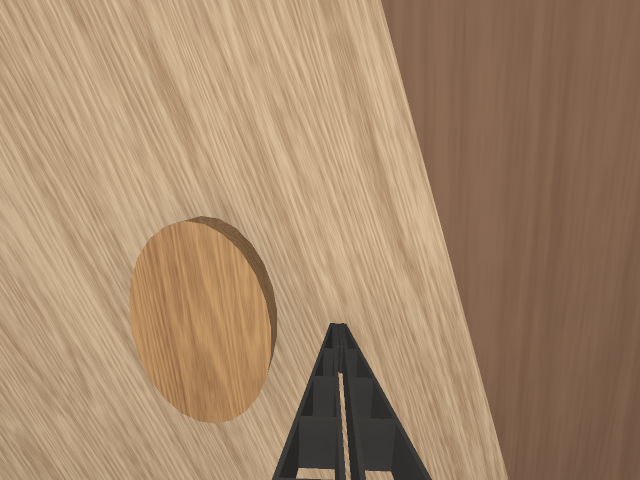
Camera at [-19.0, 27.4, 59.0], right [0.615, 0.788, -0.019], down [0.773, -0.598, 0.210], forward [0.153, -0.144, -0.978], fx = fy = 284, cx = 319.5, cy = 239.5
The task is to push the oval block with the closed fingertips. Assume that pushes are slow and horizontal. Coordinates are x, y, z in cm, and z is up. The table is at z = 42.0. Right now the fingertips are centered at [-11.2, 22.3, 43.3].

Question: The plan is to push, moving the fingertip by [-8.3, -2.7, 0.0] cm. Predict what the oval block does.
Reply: It slides, and turns counterclockwise by about 30° (seen from above).
